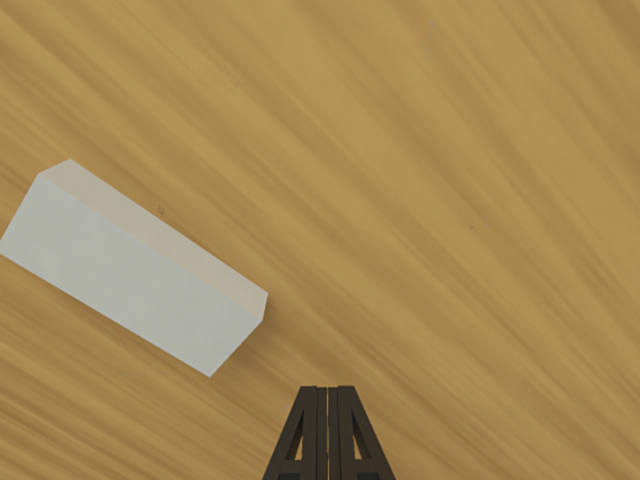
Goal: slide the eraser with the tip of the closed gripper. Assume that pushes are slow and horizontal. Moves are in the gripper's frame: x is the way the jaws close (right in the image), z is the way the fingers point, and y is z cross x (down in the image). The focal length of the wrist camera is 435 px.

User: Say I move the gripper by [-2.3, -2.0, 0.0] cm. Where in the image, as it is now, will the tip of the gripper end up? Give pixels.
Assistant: [228, 329]

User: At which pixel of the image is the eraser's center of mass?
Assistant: [143, 273]

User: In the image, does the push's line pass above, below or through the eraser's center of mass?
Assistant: Through it

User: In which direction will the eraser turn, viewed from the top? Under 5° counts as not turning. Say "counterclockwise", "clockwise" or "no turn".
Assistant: no turn
